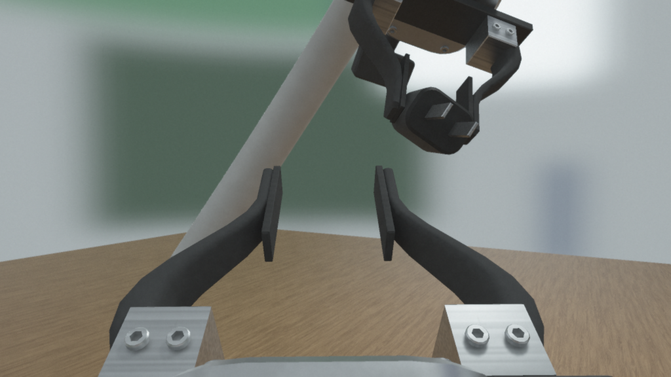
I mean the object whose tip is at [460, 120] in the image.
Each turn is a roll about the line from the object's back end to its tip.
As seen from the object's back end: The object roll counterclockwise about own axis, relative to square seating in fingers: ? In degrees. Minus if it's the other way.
16

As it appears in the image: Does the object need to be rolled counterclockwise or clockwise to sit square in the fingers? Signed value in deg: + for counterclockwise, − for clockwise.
16
